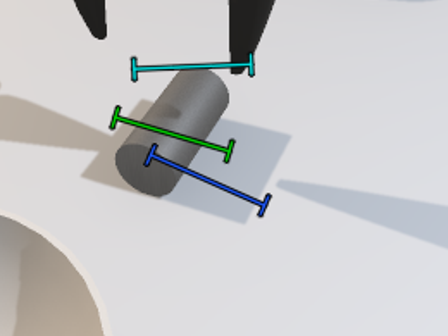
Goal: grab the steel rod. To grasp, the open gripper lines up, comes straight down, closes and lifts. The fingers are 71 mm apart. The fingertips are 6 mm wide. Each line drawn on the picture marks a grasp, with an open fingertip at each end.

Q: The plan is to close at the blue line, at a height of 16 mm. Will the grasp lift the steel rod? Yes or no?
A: No
